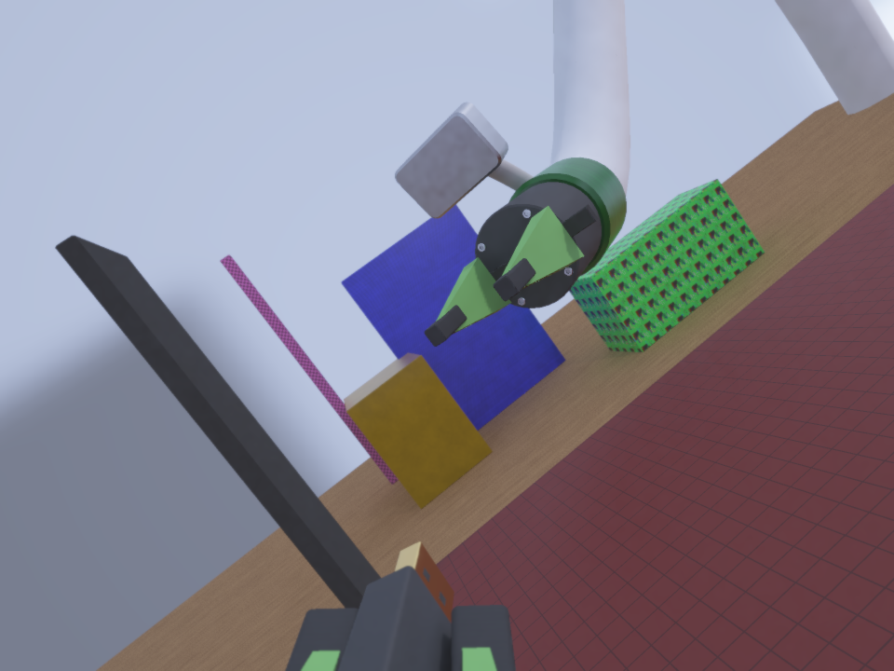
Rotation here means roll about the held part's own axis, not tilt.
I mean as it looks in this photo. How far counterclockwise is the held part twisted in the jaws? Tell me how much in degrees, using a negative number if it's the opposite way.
29
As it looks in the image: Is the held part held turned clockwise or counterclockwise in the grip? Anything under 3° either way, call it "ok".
counterclockwise
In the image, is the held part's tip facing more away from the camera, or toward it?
away
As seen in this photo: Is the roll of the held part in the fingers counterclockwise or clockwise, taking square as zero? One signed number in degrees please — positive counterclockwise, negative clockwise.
29
